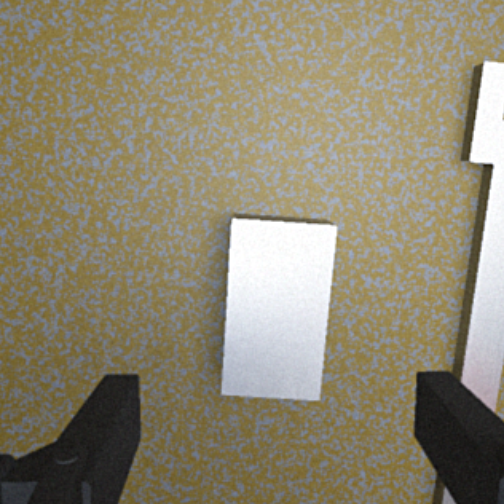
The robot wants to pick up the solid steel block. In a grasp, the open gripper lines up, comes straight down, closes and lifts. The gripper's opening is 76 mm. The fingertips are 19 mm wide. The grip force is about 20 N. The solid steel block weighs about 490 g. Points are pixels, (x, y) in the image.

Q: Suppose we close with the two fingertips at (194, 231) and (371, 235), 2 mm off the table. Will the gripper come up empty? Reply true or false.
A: false
